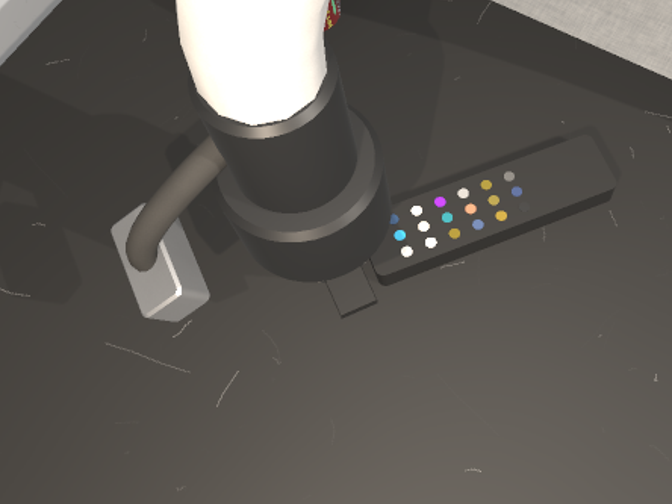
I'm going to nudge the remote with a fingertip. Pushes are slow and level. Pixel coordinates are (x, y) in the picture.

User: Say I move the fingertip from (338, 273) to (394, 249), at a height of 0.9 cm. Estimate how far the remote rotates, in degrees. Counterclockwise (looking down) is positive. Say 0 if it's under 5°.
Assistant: 0
